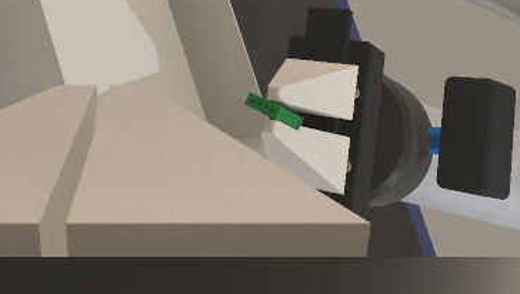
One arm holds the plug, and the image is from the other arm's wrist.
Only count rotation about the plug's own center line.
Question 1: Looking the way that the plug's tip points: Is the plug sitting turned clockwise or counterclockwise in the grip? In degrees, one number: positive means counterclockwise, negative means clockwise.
+15
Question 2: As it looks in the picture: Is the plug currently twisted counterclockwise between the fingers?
No
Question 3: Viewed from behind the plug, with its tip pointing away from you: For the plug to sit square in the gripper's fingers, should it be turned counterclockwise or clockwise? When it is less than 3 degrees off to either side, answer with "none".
Clockwise
